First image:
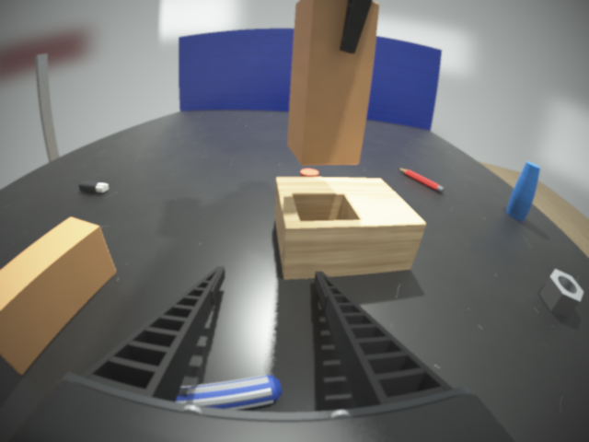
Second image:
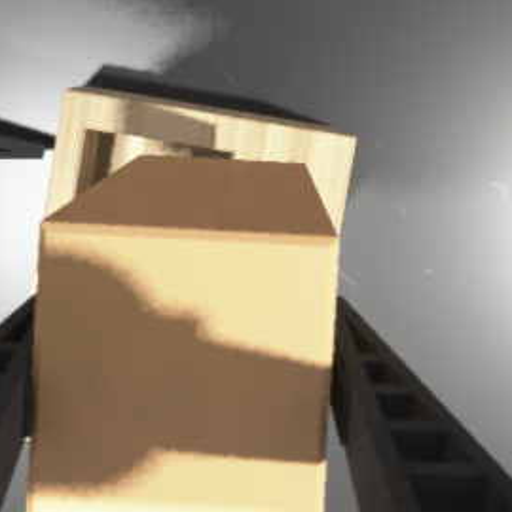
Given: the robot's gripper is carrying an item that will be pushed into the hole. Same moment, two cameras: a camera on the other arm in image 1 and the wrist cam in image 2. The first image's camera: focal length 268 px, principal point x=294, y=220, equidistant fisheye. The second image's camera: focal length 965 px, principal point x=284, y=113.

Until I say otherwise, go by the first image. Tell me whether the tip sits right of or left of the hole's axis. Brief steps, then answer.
Tip at x=321, y=154, hole at x=324, y=205
Gap along the axis ≈ 31.1 mm
Pushed straight in, it lands at x=317, y=193
Its miss has a component of 8.5 px left
Scale that way ≈ 1.35 px/mm
Offset = 8.5 / 1.35 = 6.3 mm
Final answer: Left

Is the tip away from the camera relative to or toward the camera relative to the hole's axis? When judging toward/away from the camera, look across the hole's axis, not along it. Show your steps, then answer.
Tip at x=321, y=154, hole at x=324, y=205
Gap along the axis ≈ 31.1 mm
Pushed straight in, it lands at x=317, y=193
Its miss has a component of 10.7 px away from the camera
Scale that way ≈ 0.57 px/mm
Offset = 10.7 / 0.57 = 18.8 mm
Final answer: Away

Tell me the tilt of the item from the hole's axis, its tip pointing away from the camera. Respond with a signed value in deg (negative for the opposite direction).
3

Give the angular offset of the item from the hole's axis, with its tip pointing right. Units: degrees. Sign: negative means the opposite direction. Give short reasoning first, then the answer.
Tip at x=321, y=154
50 mm back along its center line: x=327, y=86
If it were straight, that would be at x=326, y=86
The difference has a component of 1.2 px right
At about 1.49 px/mm, that's 1.2 / 1.49 = 0.8 mm
Its rear end leans asin(0.8 / 50) = 1° that way, so its tip points left
Final answer: -1

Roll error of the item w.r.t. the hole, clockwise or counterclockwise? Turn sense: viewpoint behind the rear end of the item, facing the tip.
Counterclockwise
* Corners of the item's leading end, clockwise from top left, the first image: x=289, y=146, x=335, y=146, x=356, y=164, x=302, y=165
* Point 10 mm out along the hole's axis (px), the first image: x=326, y=192
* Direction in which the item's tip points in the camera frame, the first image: [-0.06, 0.83, 0.55]
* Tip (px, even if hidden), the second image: x=218, y=239
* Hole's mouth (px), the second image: x=147, y=213
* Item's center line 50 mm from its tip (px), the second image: x=207, y=283
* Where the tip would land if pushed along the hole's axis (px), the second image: x=217, y=219

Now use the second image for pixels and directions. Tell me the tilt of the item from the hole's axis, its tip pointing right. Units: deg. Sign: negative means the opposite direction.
3

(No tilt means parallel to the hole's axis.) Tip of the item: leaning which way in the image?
Right
